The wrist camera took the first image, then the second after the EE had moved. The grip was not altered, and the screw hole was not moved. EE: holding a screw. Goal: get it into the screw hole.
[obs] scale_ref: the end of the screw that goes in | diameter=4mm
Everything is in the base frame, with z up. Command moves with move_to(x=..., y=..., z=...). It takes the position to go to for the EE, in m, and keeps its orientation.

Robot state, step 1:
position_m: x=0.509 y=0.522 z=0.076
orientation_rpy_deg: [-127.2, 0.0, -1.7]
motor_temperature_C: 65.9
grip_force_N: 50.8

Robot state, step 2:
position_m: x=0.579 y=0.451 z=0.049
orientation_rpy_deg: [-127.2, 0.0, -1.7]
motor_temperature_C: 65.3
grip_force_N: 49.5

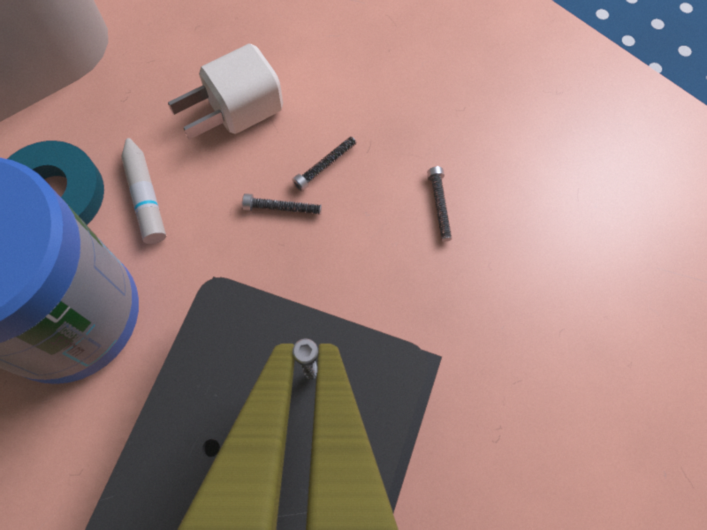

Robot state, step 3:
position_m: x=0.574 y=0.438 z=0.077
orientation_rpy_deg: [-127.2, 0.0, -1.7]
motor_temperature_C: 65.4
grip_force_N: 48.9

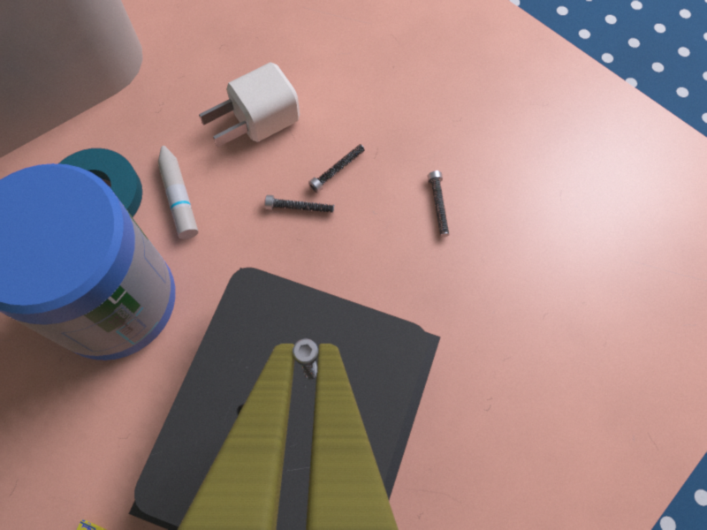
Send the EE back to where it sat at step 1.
move_to(x=0.509, y=0.522, z=0.076)
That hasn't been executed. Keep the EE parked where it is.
move_to(x=0.574, y=0.438, z=0.077)
